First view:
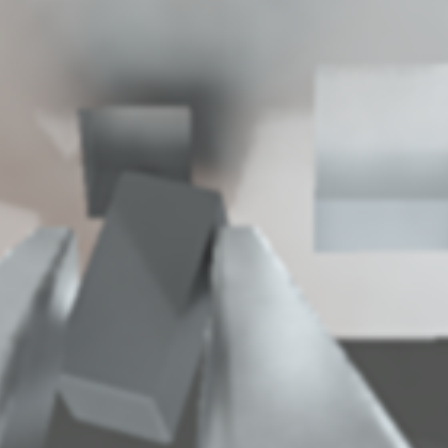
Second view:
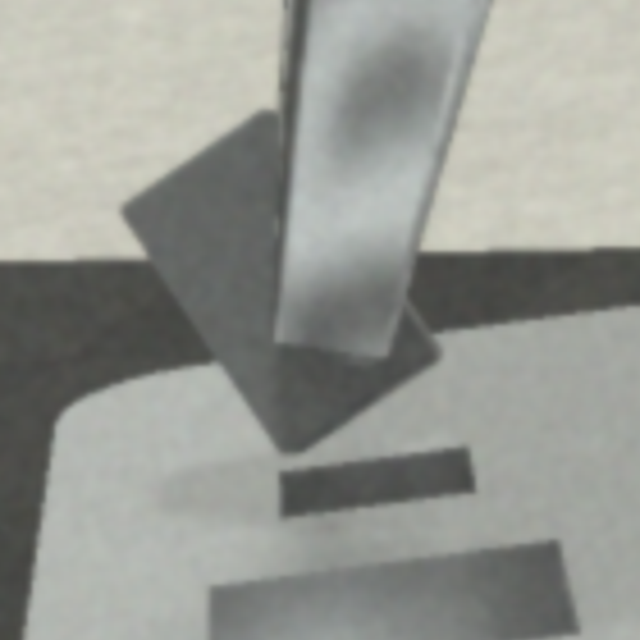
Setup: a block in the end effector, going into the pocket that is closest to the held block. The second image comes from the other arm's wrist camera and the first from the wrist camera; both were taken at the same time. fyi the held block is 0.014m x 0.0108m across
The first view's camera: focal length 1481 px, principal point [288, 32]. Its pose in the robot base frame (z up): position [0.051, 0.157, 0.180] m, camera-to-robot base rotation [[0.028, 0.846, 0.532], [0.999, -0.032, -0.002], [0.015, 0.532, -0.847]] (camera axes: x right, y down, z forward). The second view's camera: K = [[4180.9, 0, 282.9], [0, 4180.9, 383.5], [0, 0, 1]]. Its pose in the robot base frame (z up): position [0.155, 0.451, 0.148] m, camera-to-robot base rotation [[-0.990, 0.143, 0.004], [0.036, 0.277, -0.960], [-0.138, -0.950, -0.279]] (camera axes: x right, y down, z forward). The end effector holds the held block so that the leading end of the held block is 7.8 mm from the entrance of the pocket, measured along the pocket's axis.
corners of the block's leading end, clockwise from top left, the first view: [130, 169], [220, 191], [231, 242], [147, 221]
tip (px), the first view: [182, 206]
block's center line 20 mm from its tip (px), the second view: [221, 190]
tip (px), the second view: [366, 407]
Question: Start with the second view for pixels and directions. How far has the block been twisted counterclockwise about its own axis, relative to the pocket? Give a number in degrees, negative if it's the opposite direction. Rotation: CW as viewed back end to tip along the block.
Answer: 0
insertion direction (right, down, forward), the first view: [-0.02, -0.53, 0.85]
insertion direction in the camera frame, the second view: [0.14, 0.95, 0.28]
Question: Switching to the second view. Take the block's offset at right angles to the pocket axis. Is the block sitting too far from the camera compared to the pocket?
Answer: No
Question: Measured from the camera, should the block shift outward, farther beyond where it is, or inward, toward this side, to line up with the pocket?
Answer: Outward
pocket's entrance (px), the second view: [375, 481]
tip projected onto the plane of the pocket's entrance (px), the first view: [185, 162]
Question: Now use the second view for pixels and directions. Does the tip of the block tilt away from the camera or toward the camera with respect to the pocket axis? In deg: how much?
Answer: toward, 19 deg
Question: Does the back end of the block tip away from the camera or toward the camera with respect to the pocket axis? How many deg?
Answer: away, 19 deg
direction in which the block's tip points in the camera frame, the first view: [0.28, -0.83, 0.49]
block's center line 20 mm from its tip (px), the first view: [119, 383]
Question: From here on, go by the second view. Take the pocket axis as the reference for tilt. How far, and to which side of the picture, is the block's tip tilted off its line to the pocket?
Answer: 26° to the right
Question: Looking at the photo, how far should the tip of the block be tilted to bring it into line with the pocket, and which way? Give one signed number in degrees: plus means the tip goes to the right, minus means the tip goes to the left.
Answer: -26°
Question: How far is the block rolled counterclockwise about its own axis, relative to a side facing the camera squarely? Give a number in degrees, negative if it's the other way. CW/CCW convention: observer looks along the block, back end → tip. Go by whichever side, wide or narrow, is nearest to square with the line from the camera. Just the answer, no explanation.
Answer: -4
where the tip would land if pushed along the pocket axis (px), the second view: [379, 502]
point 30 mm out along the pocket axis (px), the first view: [114, 358]
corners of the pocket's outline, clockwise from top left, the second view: [278, 471], [468, 445], [477, 492], [279, 519]
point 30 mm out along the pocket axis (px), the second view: [323, 110]
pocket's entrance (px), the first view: [137, 164]
